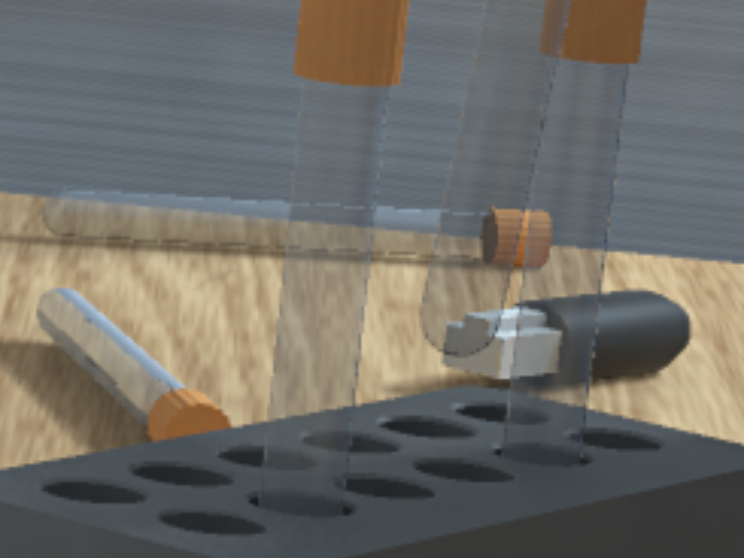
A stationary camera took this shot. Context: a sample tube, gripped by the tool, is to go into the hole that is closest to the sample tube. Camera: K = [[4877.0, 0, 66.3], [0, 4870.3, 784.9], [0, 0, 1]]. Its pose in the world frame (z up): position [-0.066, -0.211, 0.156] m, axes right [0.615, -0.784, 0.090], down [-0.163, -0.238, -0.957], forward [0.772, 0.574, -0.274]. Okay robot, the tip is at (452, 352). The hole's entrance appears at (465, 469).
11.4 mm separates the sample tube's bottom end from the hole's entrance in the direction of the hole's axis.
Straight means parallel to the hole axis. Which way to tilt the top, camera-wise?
Away from the camera.
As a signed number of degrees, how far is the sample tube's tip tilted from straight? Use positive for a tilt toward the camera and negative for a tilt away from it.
-11°
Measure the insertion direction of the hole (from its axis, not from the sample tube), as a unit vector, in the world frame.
[0.00, 0.00, -1.00]
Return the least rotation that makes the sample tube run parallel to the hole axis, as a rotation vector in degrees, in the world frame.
[-10, 6, 0]
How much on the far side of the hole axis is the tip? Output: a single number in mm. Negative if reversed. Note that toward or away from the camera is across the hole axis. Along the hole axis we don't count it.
2.1
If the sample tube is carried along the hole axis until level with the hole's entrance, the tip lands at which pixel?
(439, 462)
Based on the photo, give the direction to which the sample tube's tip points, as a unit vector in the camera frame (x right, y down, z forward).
[-0.16, 0.88, 0.45]
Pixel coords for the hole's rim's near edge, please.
(463, 480)
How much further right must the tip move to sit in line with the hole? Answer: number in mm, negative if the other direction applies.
2.6
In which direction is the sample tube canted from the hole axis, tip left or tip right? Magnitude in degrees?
left, 5 degrees
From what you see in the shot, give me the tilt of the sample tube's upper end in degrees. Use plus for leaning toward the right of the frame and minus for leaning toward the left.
5°
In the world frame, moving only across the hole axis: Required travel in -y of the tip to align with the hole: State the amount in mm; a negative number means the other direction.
3.4
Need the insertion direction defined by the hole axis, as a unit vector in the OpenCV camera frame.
[-0.09, 0.96, 0.27]
